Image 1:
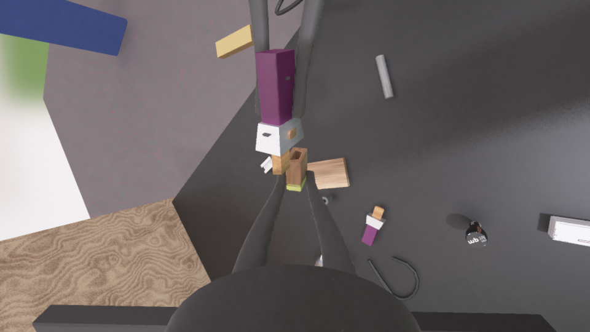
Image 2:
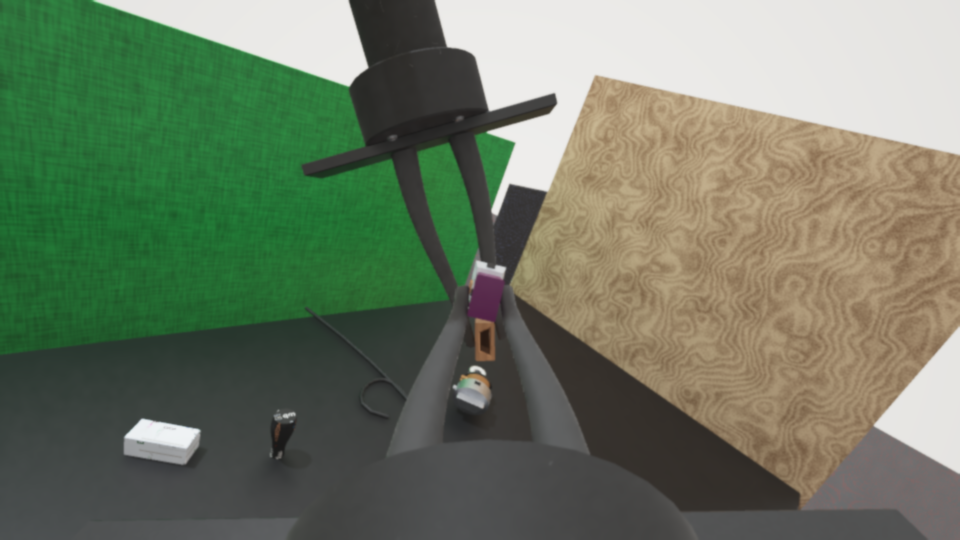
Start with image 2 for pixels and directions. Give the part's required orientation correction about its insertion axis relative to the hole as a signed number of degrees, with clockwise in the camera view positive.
-15°
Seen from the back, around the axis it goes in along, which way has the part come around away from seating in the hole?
Clockwise
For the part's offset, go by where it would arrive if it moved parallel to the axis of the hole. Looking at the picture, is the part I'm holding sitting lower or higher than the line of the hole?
higher
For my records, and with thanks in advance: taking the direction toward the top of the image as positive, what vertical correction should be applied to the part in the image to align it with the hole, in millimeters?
-29.6 mm
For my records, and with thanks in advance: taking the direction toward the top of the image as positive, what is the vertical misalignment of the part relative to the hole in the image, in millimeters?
+29.6 mm
